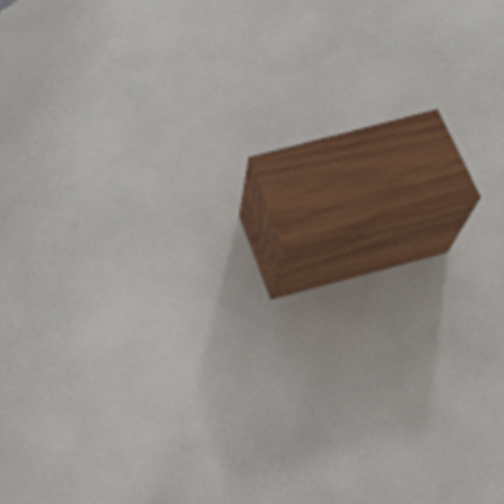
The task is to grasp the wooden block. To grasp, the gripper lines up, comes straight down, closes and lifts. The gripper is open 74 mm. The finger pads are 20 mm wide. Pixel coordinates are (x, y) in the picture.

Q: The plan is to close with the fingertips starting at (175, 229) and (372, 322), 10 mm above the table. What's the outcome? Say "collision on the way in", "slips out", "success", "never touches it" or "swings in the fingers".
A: slips out
